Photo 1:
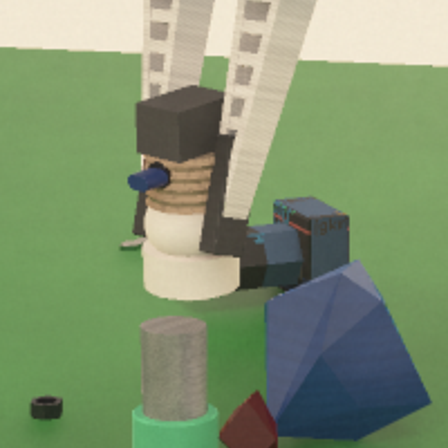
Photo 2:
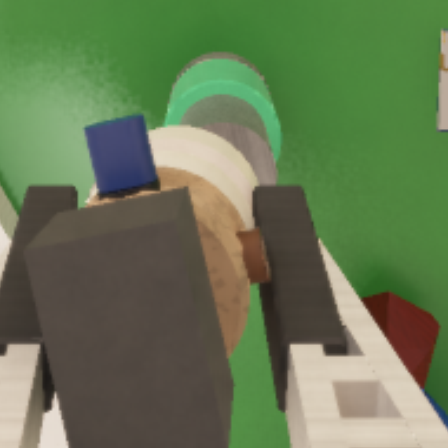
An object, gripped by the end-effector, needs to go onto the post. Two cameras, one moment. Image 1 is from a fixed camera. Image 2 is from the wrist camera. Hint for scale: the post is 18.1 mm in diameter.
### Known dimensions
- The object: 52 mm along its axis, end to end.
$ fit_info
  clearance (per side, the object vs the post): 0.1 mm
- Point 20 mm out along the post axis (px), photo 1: [172, 254]
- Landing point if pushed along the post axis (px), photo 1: [192, 329]
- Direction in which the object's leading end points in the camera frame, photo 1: [0.00, 0.92, 0.39]
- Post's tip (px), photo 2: [223, 174]
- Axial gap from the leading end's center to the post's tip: 12.8 mm

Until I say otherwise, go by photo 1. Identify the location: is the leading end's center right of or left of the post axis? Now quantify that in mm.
5.2 mm right

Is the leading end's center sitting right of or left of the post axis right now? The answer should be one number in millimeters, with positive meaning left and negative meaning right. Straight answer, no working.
-5.2

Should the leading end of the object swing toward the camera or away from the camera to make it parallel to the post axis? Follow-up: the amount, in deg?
5° toward

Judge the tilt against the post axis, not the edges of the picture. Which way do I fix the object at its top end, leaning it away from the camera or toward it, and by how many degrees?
Away from the camera, 5°
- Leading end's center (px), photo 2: [180, 208]
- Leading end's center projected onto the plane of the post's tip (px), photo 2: [182, 183]
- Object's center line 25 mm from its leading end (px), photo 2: [159, 259]
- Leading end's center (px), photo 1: [192, 284]

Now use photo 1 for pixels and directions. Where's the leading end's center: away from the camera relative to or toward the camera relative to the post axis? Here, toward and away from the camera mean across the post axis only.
Toward

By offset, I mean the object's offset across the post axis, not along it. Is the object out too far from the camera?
No
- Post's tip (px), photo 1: [173, 325]

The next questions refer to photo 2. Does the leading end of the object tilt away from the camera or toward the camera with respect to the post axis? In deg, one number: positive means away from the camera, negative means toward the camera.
4

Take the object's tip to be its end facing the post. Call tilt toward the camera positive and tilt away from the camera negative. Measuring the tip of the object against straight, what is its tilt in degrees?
-4°
